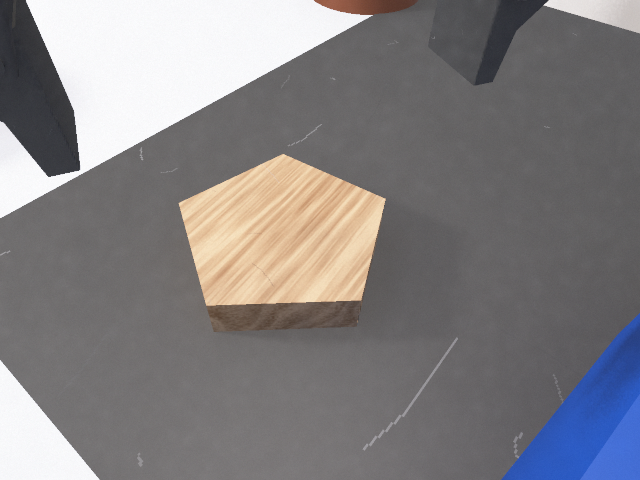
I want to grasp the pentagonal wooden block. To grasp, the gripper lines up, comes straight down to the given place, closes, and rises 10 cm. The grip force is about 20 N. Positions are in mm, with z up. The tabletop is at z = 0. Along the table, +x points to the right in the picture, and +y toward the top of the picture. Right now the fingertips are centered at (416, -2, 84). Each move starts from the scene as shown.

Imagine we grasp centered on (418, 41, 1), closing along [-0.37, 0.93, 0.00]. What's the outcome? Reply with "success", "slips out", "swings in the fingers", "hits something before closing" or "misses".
hits something before closing

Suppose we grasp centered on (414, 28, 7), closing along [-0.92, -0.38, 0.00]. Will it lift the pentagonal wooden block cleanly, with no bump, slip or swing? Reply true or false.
true

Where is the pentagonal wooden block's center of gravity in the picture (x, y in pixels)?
(284, 240)

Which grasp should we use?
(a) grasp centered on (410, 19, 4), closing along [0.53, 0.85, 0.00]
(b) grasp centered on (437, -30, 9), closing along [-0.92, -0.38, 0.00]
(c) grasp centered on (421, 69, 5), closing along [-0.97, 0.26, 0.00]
(a)

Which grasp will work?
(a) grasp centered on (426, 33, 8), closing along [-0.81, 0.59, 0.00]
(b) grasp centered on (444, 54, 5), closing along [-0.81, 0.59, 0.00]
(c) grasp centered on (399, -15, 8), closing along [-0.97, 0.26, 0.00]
(a)

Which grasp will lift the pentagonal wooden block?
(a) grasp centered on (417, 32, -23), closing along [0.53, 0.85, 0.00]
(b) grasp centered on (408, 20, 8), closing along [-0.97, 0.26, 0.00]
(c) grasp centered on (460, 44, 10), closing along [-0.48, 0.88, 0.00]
(b)
